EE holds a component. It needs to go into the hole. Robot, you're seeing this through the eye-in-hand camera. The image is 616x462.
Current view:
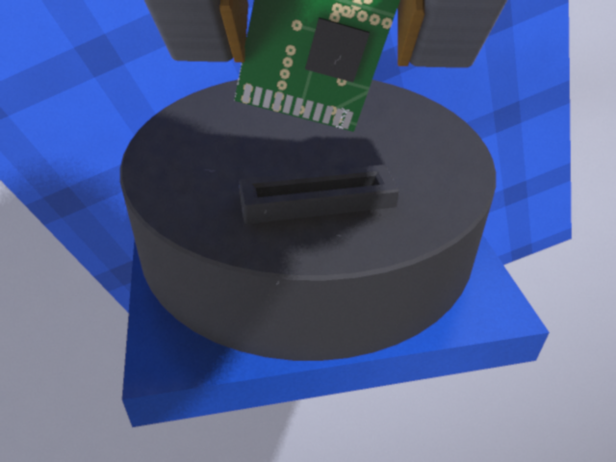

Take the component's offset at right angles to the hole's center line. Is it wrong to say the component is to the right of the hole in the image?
Yes
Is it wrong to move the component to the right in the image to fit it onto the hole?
No
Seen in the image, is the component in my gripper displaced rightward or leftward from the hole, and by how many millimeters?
Leftward, 5.0 mm
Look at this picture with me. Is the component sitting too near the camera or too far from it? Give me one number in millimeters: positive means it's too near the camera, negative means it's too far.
-2.3 mm
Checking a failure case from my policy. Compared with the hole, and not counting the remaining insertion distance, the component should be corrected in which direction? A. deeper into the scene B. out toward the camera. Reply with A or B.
B
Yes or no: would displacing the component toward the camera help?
Yes
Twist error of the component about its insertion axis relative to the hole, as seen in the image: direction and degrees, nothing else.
clockwise 13.1°
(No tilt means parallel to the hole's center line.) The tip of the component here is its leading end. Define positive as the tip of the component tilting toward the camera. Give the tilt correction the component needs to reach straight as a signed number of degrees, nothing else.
-3.5
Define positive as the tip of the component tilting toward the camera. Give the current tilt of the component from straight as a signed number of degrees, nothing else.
3.5
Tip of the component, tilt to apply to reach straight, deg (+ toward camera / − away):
-3.5°
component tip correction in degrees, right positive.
14.2
